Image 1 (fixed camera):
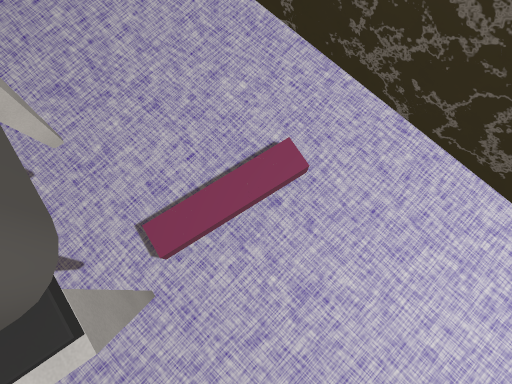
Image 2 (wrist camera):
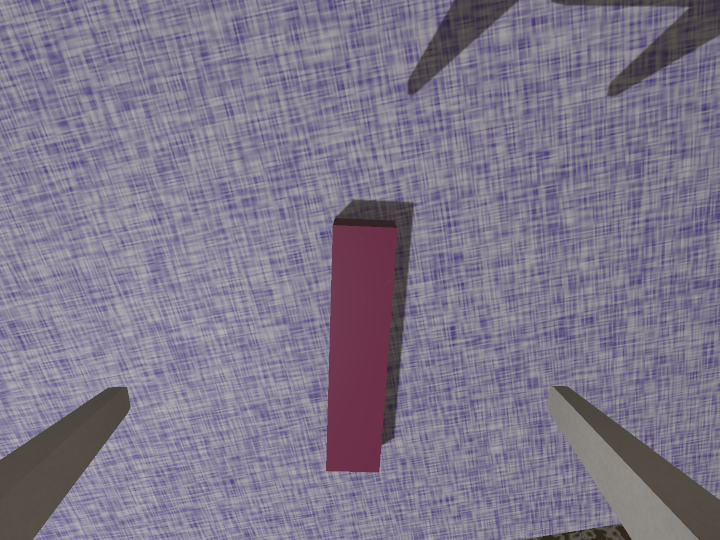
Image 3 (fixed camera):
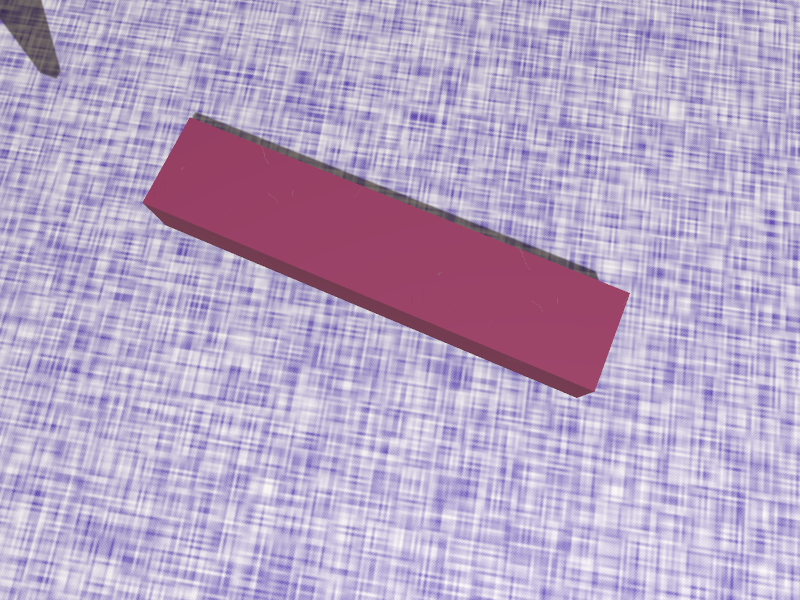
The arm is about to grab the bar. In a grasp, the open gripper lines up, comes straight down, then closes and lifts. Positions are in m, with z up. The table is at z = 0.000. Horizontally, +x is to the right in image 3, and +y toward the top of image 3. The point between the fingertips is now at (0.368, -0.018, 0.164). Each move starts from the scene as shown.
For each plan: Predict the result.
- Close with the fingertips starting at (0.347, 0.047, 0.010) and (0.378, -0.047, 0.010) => It slips out as the fingers close.
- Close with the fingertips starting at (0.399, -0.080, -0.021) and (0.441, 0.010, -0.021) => A finger hits the table on the way in.
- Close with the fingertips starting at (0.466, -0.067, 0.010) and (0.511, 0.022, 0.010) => A finger hits the bar on the way in.
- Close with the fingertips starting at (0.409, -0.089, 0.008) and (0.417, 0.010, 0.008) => It's held firmly, and lifts cleanly.
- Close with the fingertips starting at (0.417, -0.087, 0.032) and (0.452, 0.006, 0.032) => The fingers miss it, and close on air.
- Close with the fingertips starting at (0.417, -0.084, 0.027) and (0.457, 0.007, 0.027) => The fingers miss it, and close on air.
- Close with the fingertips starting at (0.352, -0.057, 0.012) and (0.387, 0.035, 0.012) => It's held firmly, and lifts cleanly.
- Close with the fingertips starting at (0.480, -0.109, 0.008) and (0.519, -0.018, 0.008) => It's held firmly, and lifts cleanly.
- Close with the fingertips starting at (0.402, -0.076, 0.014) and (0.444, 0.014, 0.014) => It's held firmly, and lifts cleanly.
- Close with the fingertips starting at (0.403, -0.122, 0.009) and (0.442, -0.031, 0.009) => A finger hits the bar on the way in.
